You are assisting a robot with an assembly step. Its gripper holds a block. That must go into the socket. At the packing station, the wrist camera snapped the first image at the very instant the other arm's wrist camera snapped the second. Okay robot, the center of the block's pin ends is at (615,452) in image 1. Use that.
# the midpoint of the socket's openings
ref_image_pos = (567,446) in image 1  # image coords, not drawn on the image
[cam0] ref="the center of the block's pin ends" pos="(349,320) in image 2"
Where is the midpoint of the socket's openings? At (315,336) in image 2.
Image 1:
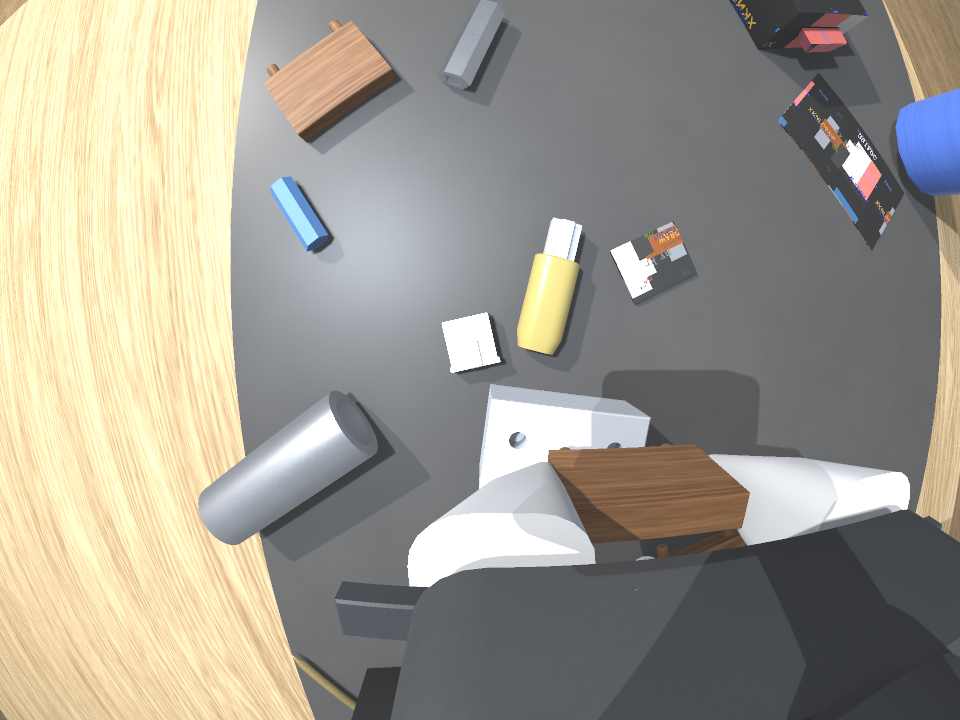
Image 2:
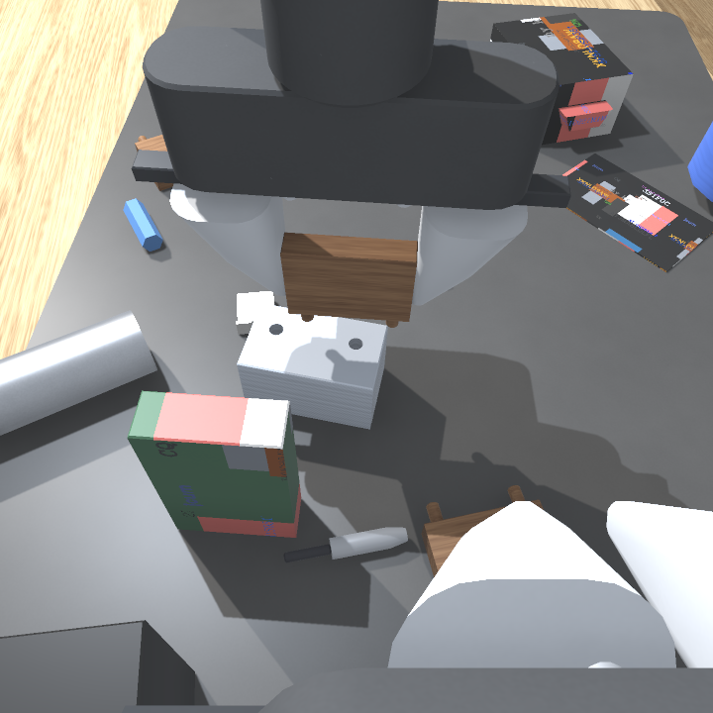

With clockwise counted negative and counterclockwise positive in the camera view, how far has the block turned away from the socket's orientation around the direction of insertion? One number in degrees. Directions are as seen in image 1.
+7°

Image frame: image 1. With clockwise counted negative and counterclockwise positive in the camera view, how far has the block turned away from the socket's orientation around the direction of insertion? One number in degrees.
+7°

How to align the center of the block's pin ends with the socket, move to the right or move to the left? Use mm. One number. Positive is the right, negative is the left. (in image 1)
-14.2

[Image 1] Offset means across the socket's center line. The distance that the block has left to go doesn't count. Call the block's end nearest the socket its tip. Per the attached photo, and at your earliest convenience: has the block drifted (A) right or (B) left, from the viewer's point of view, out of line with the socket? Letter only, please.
A

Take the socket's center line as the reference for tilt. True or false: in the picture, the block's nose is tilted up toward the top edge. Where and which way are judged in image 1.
True

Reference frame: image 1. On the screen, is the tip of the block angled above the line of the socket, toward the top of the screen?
Yes

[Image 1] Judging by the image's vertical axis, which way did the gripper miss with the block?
Up

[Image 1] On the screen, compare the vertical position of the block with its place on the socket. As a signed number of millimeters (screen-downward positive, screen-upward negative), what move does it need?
+0.8 mm
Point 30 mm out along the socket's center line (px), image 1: (585,476)
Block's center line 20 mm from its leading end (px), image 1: (633,477)
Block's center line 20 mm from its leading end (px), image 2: (349,290)
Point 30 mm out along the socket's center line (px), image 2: (313,288)
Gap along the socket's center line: 11.3 mm
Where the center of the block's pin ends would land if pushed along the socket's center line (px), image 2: (349,337)
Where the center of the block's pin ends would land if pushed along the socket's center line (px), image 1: (607,442)

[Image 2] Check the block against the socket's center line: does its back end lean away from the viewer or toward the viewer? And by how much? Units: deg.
Toward, 4°

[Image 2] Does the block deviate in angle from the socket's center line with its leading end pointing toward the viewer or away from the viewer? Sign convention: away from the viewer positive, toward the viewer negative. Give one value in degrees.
4

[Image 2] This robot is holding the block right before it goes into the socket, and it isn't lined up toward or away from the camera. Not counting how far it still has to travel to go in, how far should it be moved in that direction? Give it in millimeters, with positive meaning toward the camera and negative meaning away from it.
-0.7 mm

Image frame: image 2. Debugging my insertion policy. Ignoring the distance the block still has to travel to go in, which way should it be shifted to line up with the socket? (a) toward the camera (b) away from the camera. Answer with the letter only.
b
